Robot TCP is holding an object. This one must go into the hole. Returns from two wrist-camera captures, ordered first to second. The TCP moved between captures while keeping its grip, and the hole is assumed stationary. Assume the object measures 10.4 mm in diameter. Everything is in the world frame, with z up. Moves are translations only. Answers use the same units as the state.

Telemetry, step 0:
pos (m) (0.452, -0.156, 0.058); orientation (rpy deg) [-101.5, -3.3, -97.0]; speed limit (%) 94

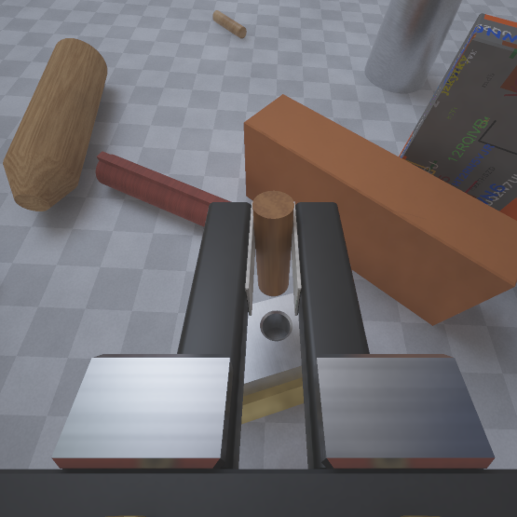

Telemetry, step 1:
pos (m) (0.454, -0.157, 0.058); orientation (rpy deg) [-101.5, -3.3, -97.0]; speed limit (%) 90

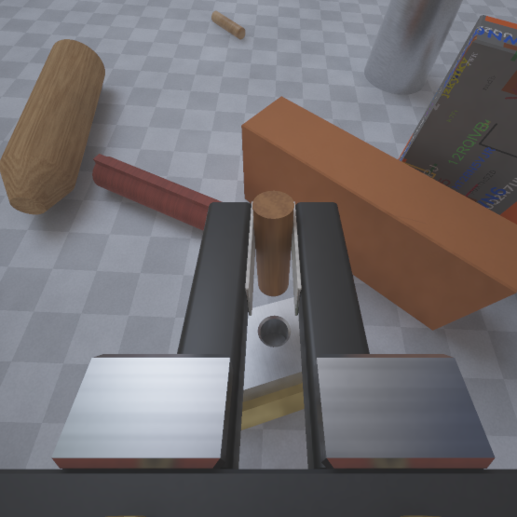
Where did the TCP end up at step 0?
(0.452, -0.156, 0.058)

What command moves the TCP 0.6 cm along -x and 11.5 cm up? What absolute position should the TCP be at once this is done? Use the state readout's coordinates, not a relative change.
(0.448, -0.157, 0.173)
